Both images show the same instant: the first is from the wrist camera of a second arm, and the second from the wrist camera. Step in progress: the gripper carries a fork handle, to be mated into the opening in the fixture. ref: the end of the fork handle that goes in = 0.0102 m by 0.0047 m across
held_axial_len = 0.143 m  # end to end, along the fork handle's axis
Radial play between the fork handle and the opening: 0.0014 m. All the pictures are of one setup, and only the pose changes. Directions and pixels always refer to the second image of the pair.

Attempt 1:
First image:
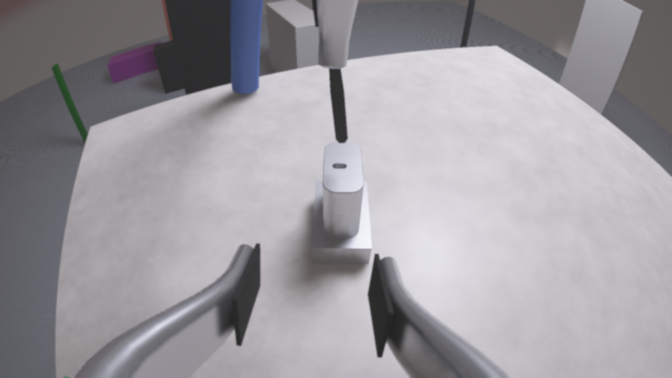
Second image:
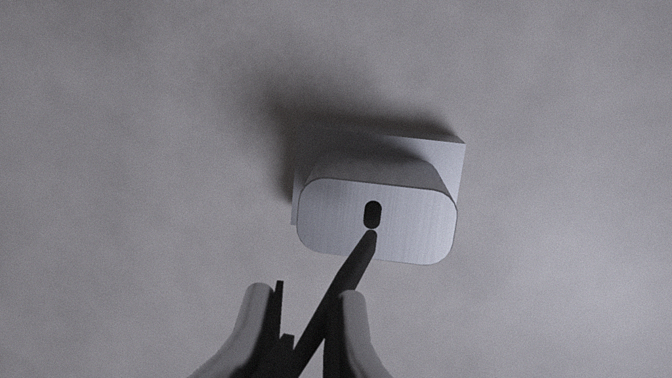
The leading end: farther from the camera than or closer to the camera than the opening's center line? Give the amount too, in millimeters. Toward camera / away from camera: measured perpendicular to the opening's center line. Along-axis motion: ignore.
Farther, 1.5 mm

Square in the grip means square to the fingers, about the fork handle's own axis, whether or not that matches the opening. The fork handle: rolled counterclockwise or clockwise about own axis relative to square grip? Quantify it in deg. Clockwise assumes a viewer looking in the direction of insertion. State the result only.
Clockwise, 1°

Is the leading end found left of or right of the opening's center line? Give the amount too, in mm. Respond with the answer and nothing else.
Left, 0.2 mm
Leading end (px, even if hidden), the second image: (371, 240)
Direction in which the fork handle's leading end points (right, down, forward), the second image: [0.21, -0.14, 0.97]

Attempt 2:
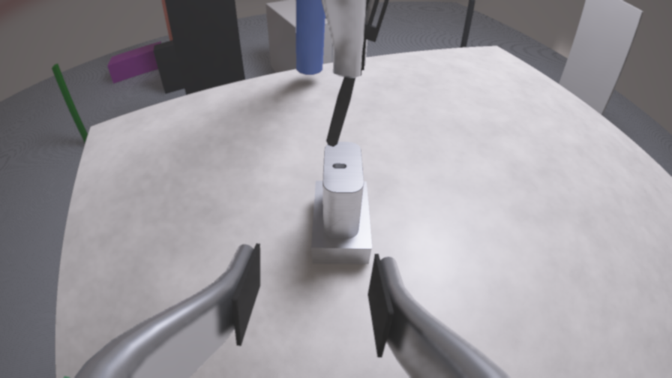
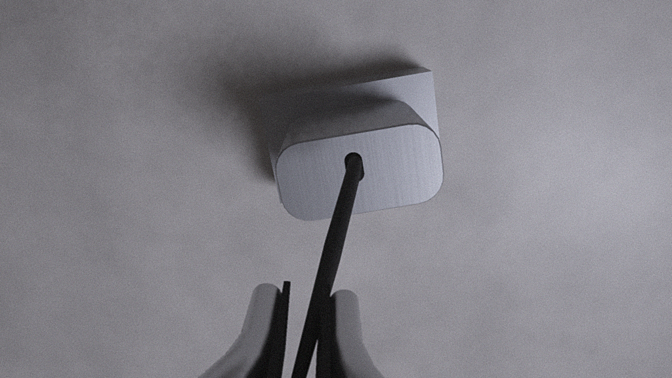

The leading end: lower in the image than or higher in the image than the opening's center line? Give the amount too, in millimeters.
Higher, 7.6 mm

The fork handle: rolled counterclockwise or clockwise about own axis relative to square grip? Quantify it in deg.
Counterclockwise, 1°

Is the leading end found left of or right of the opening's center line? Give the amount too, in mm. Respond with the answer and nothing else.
Left, 0.5 mm
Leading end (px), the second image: (355, 164)
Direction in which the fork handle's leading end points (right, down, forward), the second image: [0.16, -0.50, 0.85]

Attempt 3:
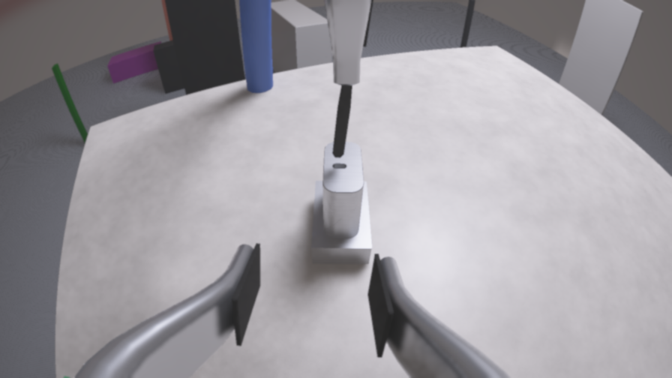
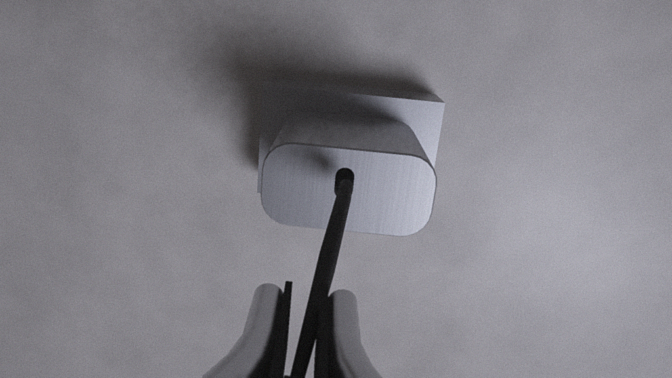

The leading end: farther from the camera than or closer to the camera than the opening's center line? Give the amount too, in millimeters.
Closer, 1.7 mm

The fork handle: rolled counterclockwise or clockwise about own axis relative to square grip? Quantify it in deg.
0°

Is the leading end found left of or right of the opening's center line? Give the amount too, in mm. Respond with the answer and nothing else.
Right, 0.9 mm
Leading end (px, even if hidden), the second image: (346, 187)
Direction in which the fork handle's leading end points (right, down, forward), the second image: [0.12, -0.39, 0.91]
